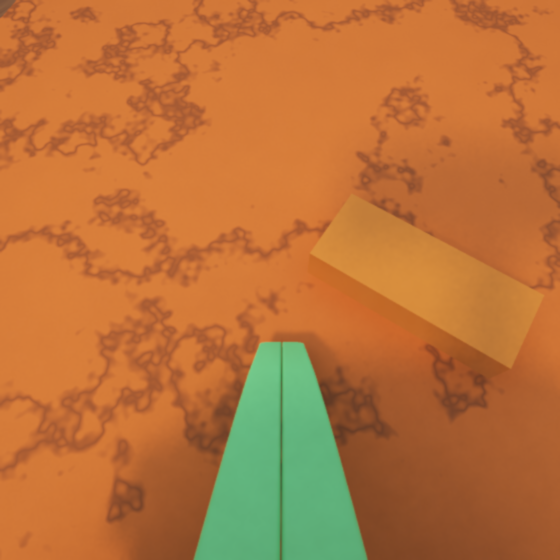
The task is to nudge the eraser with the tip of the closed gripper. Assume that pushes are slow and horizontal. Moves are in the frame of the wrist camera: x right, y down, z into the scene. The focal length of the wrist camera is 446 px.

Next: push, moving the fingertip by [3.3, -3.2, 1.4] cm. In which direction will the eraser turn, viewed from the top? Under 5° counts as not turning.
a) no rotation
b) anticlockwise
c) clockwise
c

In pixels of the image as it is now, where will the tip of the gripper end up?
[399, 227]
